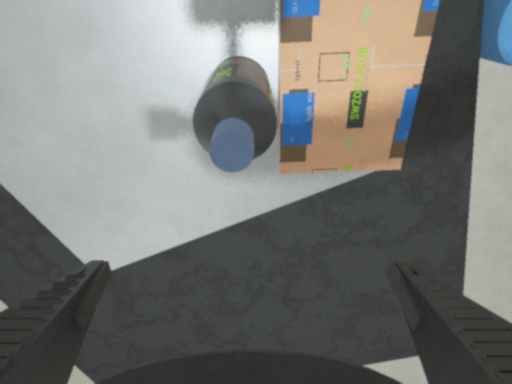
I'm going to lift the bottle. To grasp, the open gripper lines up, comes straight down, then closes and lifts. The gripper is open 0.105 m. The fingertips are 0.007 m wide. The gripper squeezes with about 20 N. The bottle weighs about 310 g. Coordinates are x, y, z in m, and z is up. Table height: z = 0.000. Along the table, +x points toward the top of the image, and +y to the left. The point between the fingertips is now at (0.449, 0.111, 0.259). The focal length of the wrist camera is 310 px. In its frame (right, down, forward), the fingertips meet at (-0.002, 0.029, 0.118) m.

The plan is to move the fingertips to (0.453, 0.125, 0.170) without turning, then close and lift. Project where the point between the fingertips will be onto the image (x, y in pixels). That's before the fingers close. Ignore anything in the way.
(226, 156)

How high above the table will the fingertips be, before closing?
0.170 m

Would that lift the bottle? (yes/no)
no

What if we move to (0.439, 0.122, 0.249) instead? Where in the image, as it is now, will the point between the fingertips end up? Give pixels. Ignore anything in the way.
(223, 267)

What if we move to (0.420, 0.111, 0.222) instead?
(251, 255)
